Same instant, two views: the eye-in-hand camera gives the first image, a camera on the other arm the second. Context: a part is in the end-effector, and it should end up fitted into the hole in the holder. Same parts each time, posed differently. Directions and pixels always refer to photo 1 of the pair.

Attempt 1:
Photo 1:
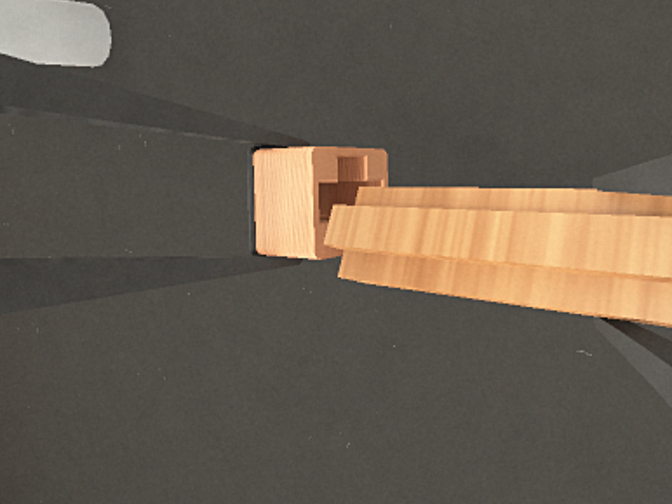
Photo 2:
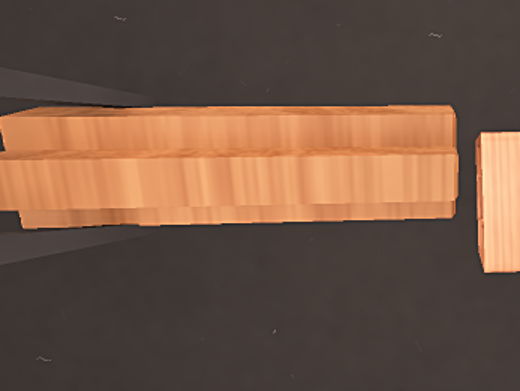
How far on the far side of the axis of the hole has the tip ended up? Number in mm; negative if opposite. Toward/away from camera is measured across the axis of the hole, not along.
-4
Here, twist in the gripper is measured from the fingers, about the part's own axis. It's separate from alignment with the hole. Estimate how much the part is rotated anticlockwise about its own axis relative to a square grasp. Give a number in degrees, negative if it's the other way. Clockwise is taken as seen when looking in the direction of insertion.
-19
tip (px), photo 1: (360, 235)

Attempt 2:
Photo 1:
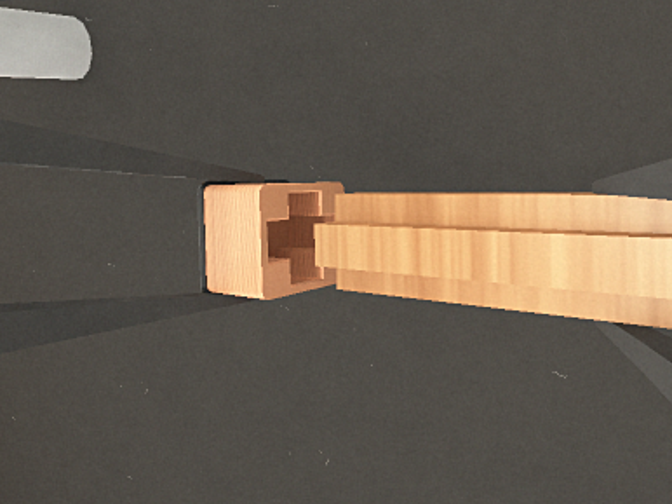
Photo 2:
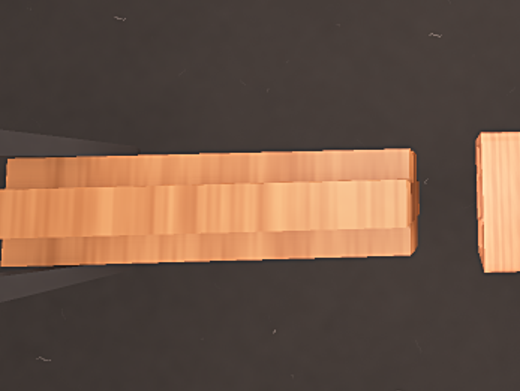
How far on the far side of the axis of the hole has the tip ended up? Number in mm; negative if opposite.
0
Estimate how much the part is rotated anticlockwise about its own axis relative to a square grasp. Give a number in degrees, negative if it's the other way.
0
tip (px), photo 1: (347, 239)

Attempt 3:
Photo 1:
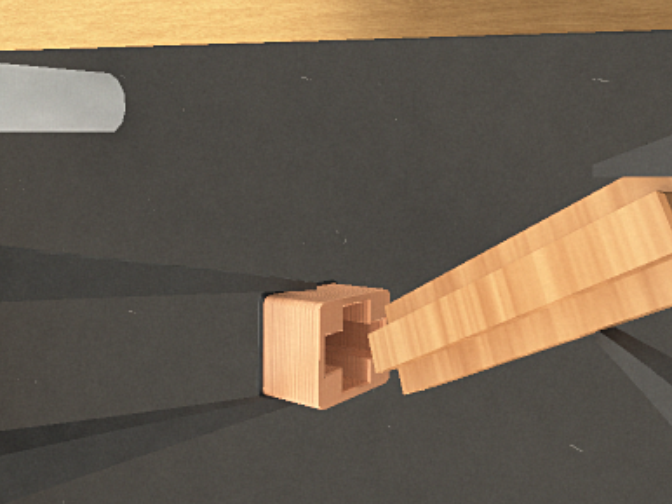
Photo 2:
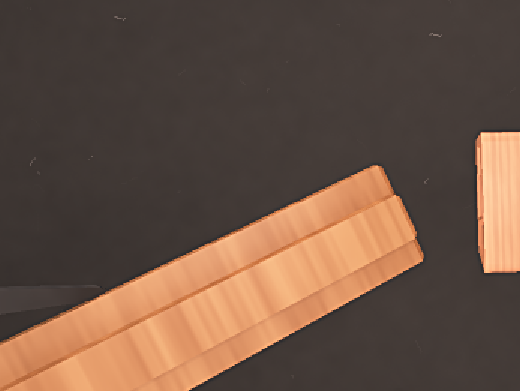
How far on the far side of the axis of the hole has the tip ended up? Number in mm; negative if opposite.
-1
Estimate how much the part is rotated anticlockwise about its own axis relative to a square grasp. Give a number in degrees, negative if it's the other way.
-5
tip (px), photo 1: (407, 347)

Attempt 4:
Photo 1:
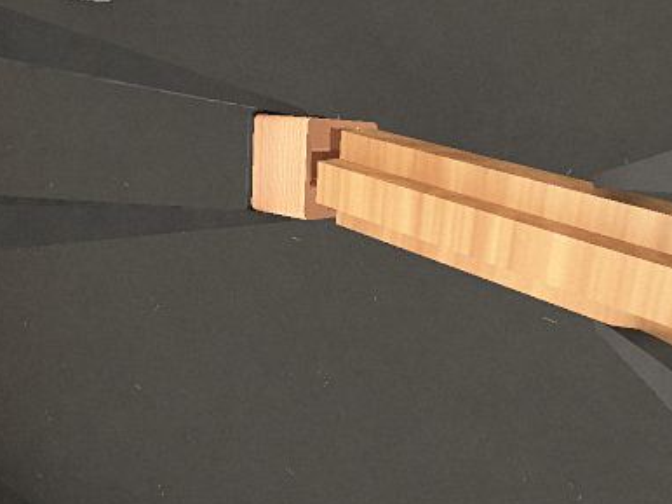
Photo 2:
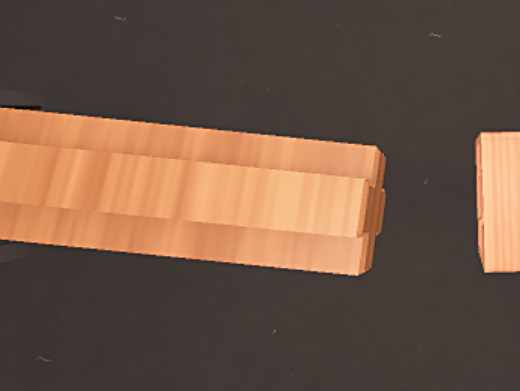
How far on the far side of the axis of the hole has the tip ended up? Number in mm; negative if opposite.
-27
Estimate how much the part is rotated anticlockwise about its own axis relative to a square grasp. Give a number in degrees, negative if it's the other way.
7
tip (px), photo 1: (350, 174)

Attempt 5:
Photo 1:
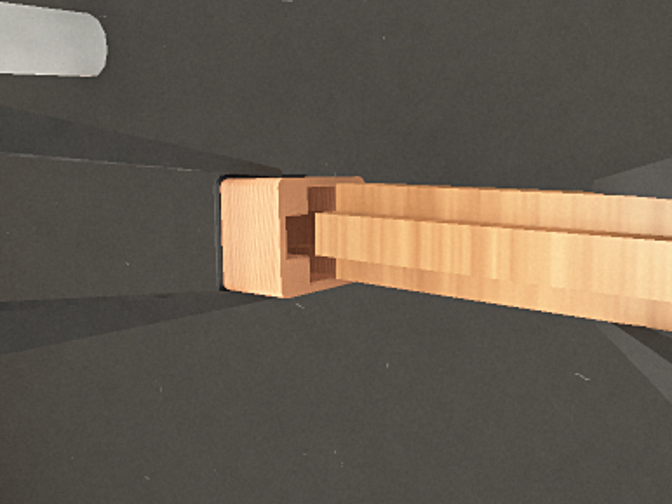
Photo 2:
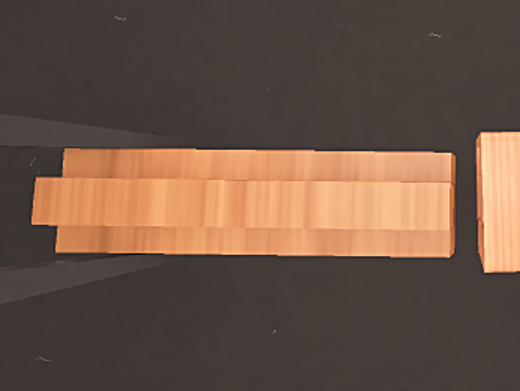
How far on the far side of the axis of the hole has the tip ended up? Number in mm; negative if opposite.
2
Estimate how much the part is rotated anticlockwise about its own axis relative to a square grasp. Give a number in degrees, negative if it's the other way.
0
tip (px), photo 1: (347, 229)
